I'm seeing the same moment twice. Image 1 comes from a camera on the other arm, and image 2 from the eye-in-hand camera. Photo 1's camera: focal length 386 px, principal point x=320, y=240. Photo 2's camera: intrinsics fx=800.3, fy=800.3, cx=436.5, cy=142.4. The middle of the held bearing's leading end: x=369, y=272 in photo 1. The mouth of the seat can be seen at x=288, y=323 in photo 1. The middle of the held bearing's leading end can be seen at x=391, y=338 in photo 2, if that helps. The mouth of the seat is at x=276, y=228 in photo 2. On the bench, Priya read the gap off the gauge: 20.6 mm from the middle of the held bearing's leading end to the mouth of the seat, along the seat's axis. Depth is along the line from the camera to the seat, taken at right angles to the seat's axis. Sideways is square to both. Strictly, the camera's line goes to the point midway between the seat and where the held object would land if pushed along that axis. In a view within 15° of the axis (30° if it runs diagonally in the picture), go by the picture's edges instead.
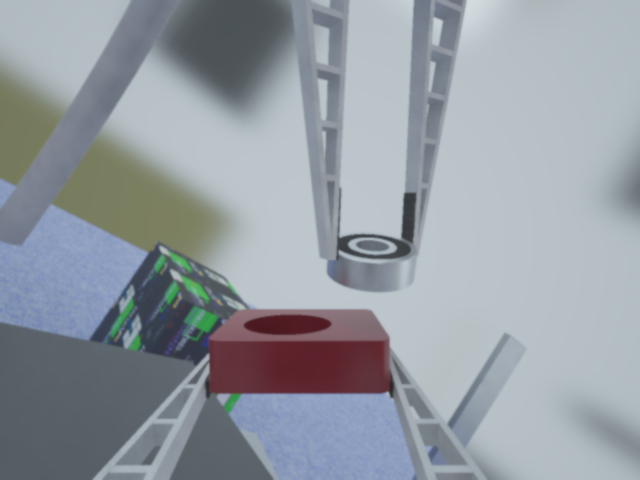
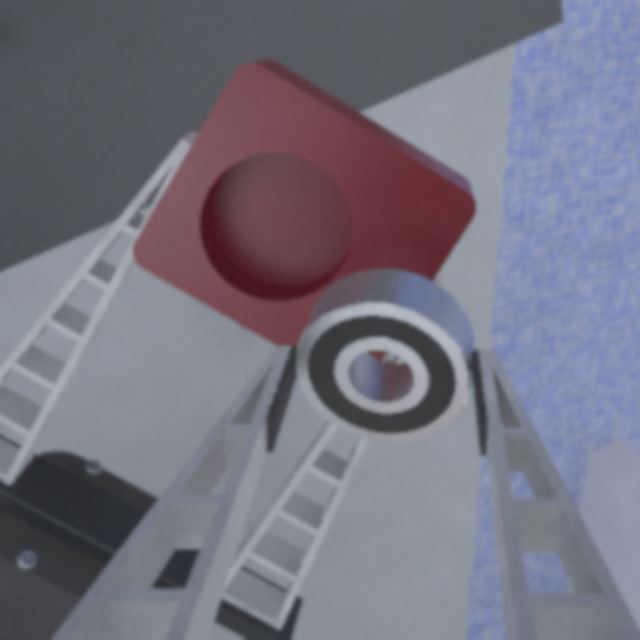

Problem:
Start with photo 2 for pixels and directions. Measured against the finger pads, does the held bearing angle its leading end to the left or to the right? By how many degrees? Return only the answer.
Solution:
Right, 7°
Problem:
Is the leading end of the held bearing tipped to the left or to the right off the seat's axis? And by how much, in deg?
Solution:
Right, 1°
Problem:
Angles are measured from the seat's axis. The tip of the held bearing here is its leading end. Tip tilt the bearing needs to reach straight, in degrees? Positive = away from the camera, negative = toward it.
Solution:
+18°
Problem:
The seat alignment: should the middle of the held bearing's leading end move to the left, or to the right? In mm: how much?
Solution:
Left, 31.8 mm
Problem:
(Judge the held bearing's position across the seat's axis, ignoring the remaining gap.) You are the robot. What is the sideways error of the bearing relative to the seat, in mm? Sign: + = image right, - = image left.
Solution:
+31.8 mm
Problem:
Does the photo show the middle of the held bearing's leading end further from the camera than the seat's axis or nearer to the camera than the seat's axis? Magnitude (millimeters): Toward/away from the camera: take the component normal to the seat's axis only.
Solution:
Further, 7.6 mm
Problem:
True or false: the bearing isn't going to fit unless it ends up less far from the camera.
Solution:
True
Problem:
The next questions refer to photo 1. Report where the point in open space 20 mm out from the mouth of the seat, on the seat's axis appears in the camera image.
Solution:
x=287, y=273
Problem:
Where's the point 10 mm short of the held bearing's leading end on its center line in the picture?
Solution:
x=372, y=249
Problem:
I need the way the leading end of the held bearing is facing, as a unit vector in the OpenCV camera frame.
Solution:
[-0.04, 0.95, 0.32]
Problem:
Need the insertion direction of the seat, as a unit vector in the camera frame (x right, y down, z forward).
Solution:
[0.00, 1.00, 0.02]
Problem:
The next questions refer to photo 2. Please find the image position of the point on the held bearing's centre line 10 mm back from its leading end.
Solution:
x=382, y=371
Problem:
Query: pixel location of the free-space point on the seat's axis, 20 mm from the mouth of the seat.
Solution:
x=258, y=253
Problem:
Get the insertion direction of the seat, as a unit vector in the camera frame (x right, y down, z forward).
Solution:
[-0.01, -0.15, 0.99]
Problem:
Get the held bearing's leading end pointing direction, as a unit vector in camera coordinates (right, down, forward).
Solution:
[0.12, -0.42, 0.90]
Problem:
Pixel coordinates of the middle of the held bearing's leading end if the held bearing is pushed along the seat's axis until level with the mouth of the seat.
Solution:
x=395, y=304
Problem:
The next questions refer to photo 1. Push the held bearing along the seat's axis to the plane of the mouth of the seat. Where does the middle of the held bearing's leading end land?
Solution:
x=369, y=324
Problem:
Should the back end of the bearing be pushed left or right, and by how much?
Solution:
Left, 3°
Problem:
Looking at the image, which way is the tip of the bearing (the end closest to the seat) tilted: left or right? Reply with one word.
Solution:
left
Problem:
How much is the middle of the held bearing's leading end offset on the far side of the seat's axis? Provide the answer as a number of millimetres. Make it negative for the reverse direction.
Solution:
-0.5
